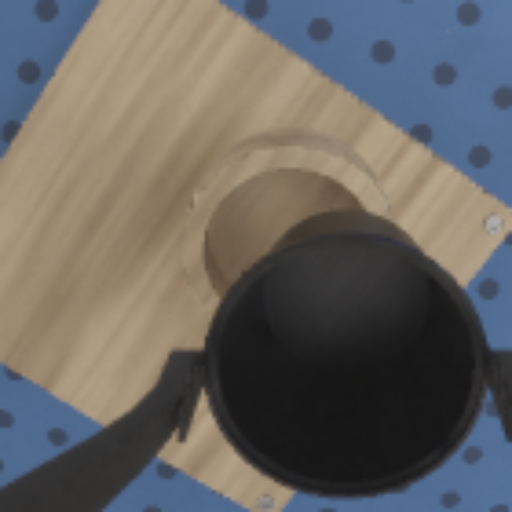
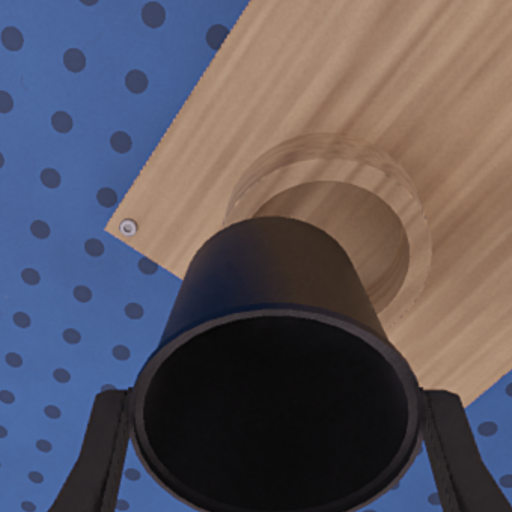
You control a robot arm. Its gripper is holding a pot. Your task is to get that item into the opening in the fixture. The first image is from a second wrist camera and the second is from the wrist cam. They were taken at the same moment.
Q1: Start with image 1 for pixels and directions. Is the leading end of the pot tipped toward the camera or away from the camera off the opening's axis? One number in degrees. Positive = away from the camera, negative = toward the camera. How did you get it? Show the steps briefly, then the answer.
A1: Leading end at (346, 294)
30 mm back along its center line: (346, 344)
If it were straight, that would be at (355, 352)
The difference has a component of 9.2 px toward the camera
At about 4.62 px/mm, that's 9.2 / 4.62 = 2.0 mm
Its rear end leans asin(2.0 / 30) = 4° that way, so its leading end points away from the camera
Answer: 4
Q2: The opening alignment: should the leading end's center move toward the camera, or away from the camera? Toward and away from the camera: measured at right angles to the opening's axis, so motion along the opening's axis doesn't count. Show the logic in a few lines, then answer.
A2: Image 1: leading end at (346, 294), opening at (290, 252)
Image 2: leading end at (269, 294), opening at (322, 261)
Let g be the gap along the axis, d the offset away from image 1's camera, and s the offset to the right in image 1
s ≈ 12.1 mm
In image 1 it looks 9.6 mm out along the axis: 0.34 g + 0.94 d - 0.07 s = 9.6
In image 2 it looks 6.8 mm out along the axis: 0.45 g - 0.89 d = 6.8
Solving: g = 21.6 mm, d = 3.3 mm
Answer: toward
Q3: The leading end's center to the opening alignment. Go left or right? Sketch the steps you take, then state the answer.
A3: Leading end at (346, 294), opening at (290, 252)
Gap along the axis ≈ 21.8 mm
Pushed straight in, it lands at (340, 261)
Its miss has a component of 49.6 px right
Scale that way ≈ 4.1 px/mm
Offset = 49.6 / 4.1 = 12.1 mm
Answer: left
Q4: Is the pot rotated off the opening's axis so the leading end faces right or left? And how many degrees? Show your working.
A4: Leading end at (346, 294)
30 mm back along its center line: (346, 344)
If it were straight, that would be at (355, 352)
The difference has a component of 8.4 px left
At about 5.13 px/mm, that's 8.4 / 5.13 = 1.6 mm
Its rear end leans asin(1.6 / 30) = 3° that way, so its leading end points right
Answer: right, 3°
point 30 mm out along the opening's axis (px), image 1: (291, 300)
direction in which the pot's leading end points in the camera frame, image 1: [0.00, -0.29, 0.96]
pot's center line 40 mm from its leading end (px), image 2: (272, 412)
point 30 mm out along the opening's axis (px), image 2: (324, 323)
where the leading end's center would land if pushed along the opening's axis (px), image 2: (272, 252)
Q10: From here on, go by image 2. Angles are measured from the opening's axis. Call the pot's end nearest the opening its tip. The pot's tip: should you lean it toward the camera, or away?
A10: away
